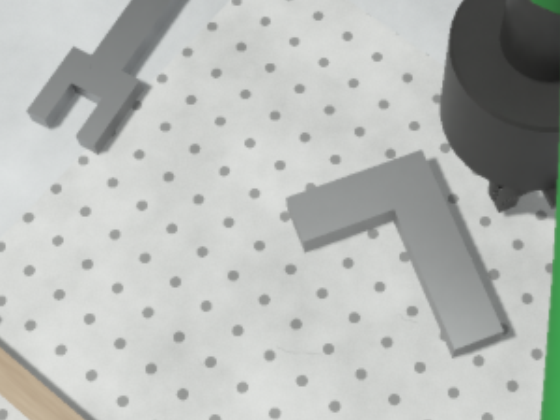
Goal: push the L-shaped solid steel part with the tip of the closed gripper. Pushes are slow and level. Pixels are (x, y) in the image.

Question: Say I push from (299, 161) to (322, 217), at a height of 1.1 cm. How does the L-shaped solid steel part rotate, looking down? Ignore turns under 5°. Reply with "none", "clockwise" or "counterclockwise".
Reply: counterclockwise
